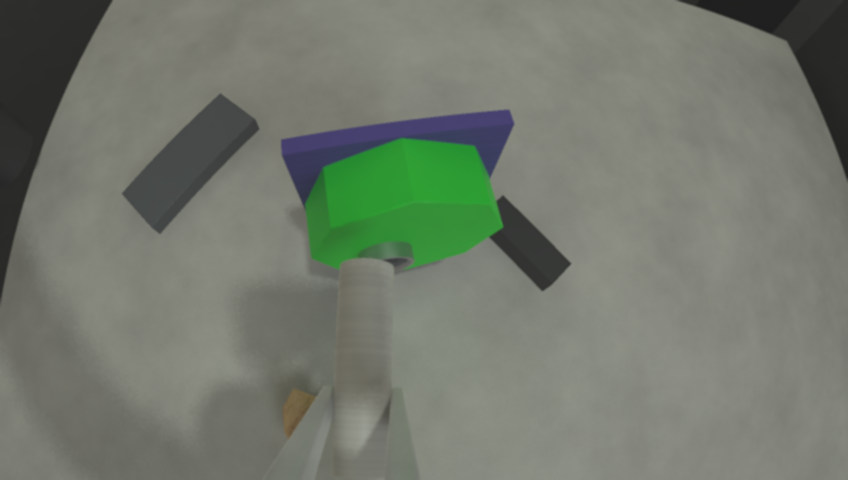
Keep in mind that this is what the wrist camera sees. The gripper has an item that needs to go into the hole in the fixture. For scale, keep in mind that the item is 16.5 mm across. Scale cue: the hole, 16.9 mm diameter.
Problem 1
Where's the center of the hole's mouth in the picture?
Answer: (387, 266)

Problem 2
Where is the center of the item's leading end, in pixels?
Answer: (366, 267)

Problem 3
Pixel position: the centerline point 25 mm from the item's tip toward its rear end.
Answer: (363, 349)

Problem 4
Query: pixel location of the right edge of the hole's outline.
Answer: (408, 262)

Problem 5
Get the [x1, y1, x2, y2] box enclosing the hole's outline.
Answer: [367, 259, 408, 272]

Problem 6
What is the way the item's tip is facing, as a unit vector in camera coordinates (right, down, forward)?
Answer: [0.00, -0.92, 0.39]

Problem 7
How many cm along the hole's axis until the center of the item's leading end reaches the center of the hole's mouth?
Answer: 1.14 cm

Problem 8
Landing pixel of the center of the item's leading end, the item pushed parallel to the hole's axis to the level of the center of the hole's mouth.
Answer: (361, 233)

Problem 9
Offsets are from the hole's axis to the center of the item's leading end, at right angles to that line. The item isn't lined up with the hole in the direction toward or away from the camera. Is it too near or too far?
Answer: Too near

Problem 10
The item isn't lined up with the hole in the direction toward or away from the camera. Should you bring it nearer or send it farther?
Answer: Farther

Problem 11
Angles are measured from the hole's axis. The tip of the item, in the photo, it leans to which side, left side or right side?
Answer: right

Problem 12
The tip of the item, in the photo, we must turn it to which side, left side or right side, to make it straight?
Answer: left

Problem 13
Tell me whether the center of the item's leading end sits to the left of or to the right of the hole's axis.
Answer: Left

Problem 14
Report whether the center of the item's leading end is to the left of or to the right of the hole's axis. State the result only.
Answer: Left

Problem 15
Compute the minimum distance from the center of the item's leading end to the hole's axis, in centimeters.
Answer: 4.29
